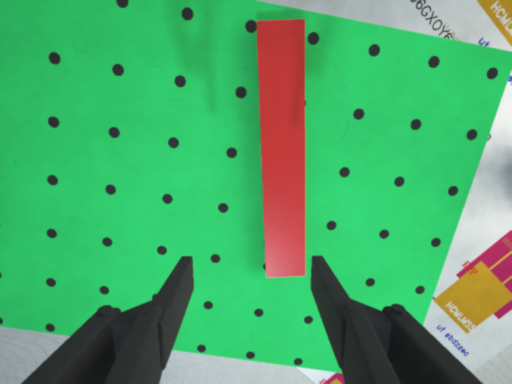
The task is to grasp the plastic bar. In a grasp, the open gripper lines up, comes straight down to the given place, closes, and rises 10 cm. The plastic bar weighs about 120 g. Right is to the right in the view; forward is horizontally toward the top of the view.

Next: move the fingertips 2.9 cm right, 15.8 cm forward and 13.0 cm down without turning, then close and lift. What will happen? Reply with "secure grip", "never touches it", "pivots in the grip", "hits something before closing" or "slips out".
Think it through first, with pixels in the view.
Open fingertips: (250, 18) and (323, 19)
Their height above the table: 0.5 cm
Way in: clear.
The fingers overlap it by 1.1 cm from their tips.
Width at the pads: 3.7 cm
Once gripped, the pads press on it head-on.
Weight: about 120 g
Center of mass: (282, 160), 11.1 cm horizontally from the middle of where it's gripped
The pads can hold that.
Answer: secure grip

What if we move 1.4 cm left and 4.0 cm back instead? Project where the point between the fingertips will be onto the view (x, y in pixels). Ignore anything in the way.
(226, 339)

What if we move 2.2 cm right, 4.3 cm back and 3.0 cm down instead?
(286, 309)

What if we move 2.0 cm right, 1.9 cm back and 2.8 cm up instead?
(299, 344)

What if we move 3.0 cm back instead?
(252, 323)

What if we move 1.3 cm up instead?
(252, 286)

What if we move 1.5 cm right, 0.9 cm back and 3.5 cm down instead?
(275, 257)

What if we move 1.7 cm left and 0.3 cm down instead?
(218, 270)

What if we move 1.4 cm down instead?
(252, 260)
